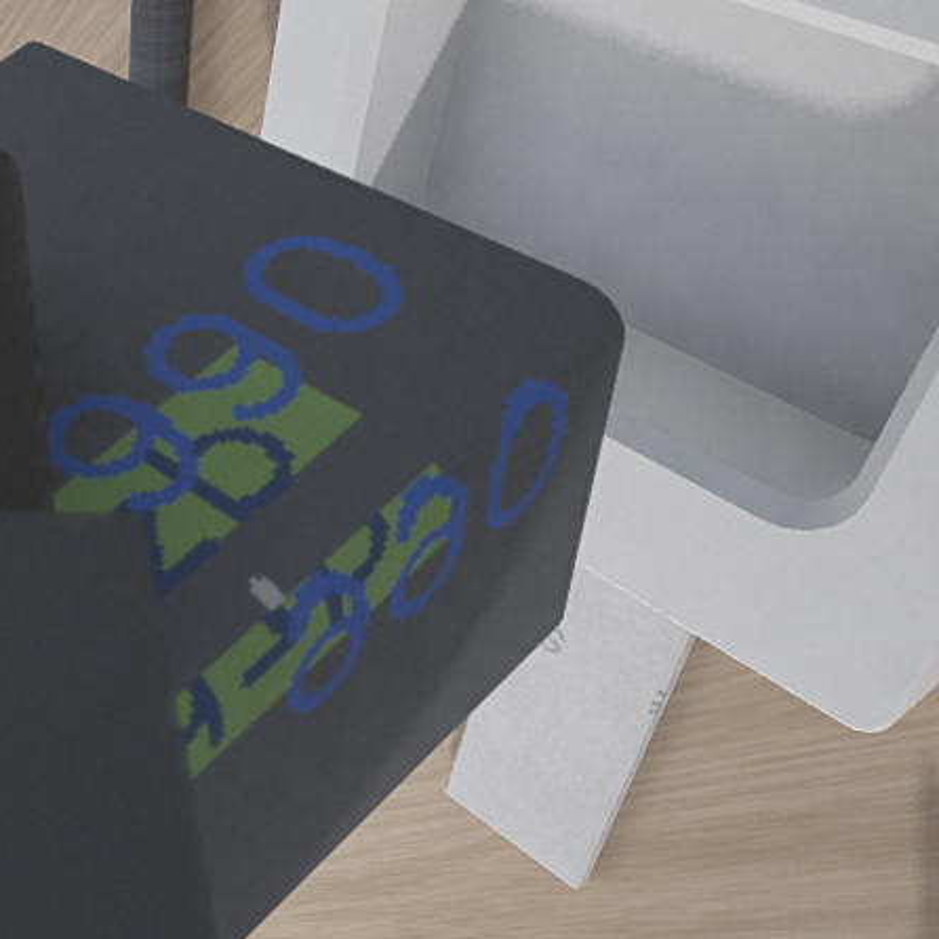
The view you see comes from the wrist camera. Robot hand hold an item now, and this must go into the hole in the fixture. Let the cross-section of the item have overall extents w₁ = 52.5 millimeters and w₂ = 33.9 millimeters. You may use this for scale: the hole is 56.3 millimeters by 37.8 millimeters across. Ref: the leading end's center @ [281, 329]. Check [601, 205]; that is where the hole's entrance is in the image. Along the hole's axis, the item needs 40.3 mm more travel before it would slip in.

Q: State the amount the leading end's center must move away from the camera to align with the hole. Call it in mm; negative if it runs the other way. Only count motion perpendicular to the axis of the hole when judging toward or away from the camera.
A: 0

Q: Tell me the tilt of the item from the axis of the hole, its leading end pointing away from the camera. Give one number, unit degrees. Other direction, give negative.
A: -9

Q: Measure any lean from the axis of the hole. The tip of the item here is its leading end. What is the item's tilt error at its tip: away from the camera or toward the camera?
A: The tip is off by 9° toward the camera.

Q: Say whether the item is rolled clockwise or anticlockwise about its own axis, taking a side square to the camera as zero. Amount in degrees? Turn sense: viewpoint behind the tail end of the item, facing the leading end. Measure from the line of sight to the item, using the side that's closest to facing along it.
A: 35 degrees anticlockwise

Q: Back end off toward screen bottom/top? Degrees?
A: Toward screen bottom, 13°

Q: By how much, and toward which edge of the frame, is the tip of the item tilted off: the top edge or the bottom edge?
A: 13° toward the top edge
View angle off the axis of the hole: 36 degrees
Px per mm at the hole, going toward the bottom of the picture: 11.2
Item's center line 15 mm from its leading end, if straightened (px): [137, 397]
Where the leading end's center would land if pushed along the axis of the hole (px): [595, 181]
